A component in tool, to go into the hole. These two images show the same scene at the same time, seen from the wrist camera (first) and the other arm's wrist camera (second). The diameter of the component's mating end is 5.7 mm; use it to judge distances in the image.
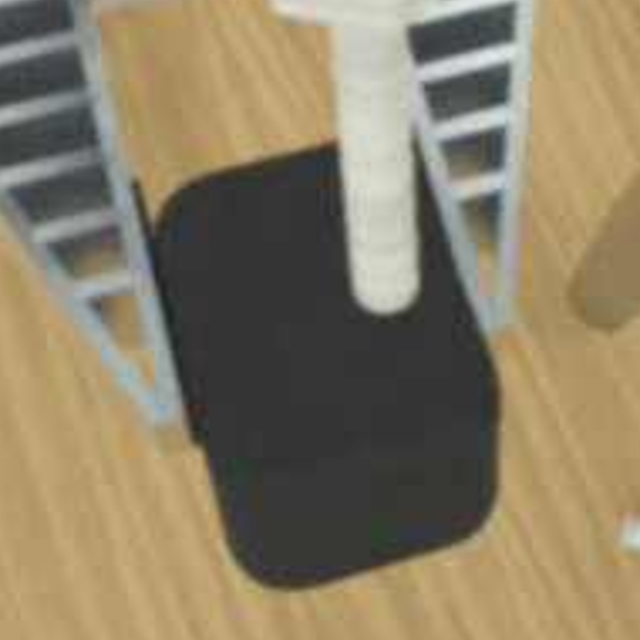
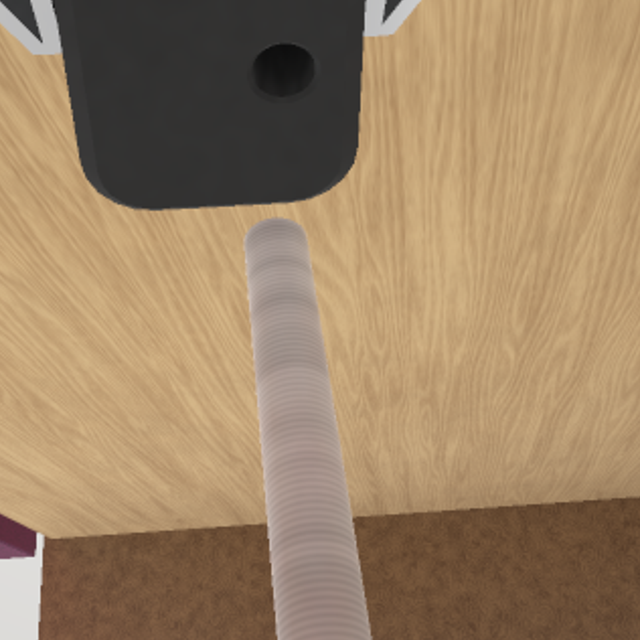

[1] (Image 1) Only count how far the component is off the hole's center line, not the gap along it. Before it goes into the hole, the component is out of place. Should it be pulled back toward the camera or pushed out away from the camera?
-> Pushed out
